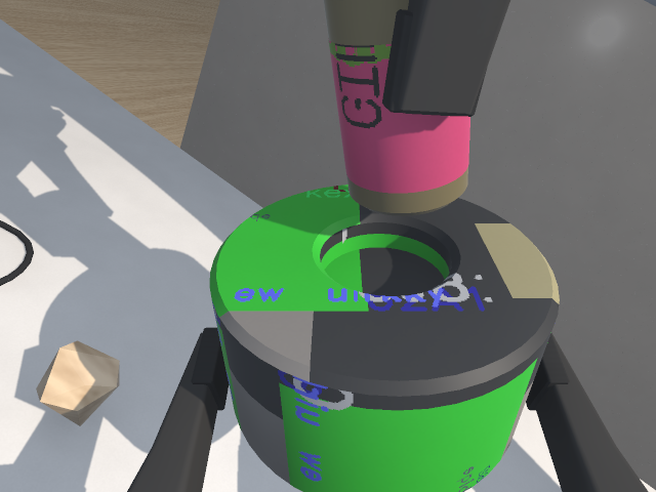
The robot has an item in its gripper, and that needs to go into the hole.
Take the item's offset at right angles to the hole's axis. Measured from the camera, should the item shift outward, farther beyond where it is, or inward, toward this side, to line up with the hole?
Inward
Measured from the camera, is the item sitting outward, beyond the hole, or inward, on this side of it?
Outward
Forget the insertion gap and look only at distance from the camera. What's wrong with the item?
Too far from the camera.
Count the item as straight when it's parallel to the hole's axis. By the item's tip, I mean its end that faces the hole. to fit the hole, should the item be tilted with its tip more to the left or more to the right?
left
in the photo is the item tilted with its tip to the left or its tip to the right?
right
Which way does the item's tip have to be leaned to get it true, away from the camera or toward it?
Toward
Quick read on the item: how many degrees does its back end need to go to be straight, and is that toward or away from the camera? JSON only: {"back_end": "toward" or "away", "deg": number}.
{"back_end": "away", "deg": 3}
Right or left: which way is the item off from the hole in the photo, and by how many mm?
Right, 4.4 mm
